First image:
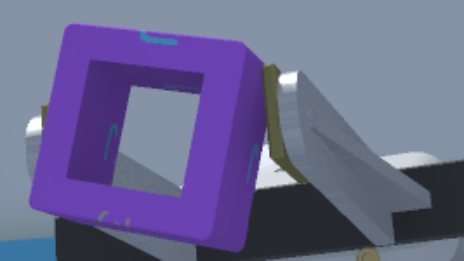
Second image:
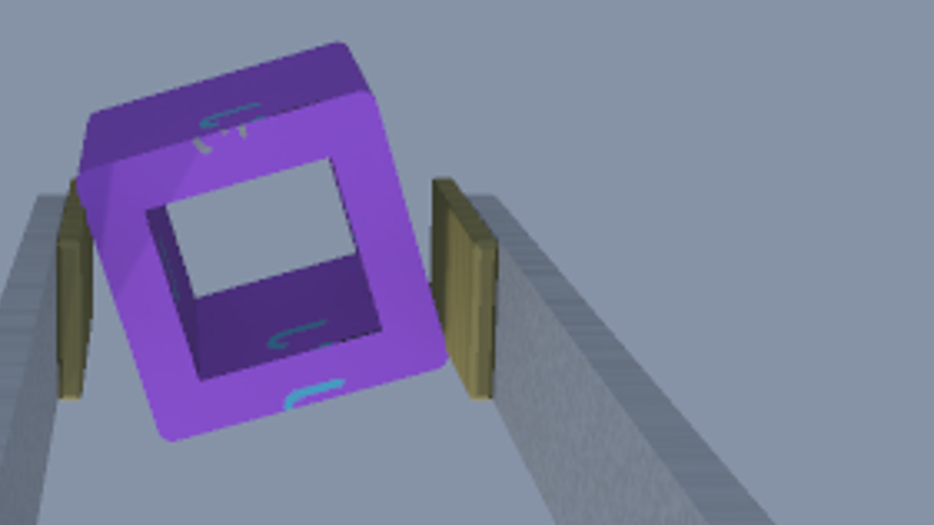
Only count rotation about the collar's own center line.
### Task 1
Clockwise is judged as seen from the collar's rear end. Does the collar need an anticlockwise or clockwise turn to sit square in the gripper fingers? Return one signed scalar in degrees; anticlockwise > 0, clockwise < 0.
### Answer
-17
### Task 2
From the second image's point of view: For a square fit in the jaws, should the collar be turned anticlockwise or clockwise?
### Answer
clockwise
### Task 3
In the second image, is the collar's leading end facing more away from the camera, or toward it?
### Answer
away
